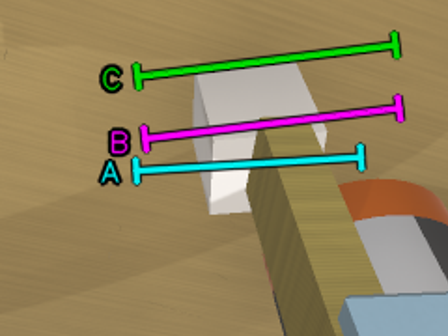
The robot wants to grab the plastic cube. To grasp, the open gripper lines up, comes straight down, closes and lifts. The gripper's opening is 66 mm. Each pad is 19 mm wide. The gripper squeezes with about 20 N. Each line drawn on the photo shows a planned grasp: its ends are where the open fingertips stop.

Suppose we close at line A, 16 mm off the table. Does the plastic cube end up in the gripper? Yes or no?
Yes
